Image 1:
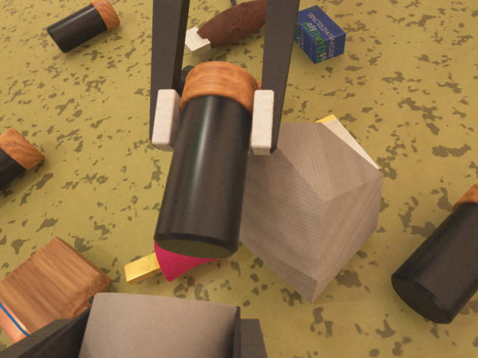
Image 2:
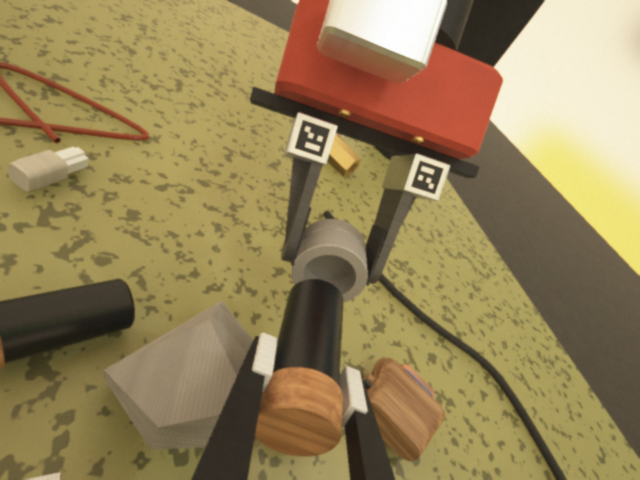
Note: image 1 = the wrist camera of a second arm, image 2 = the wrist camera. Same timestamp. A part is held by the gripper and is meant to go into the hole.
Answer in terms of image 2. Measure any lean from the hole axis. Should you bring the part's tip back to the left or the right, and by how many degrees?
The left, 2°
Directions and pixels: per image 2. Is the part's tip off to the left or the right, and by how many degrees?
The right, 2°
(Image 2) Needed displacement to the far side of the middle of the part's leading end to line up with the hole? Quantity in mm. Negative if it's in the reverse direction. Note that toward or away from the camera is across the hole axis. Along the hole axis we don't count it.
-1.4
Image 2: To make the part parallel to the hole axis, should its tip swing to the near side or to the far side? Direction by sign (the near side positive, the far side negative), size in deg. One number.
0
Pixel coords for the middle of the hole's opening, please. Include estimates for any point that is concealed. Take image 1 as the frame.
[168, 301]
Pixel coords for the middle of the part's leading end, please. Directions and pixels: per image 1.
[195, 250]
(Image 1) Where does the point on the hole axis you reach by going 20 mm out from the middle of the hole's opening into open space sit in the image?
[181, 225]
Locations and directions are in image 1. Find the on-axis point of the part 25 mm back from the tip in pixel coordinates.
[208, 171]
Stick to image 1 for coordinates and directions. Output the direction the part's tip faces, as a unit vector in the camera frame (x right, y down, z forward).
[-0.11, 0.90, -0.43]
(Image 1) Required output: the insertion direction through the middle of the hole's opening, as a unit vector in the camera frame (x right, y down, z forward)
[-0.08, 0.90, -0.42]
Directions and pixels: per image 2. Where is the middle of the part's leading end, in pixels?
[316, 298]
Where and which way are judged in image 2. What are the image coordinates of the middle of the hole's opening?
[329, 276]
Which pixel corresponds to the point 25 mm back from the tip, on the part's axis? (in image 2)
[309, 343]
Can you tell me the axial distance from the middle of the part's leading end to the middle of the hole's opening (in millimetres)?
14.0 mm
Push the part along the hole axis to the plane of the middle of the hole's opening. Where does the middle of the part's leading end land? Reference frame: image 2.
[318, 278]
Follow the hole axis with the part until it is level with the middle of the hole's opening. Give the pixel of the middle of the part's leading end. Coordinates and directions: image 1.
[187, 303]
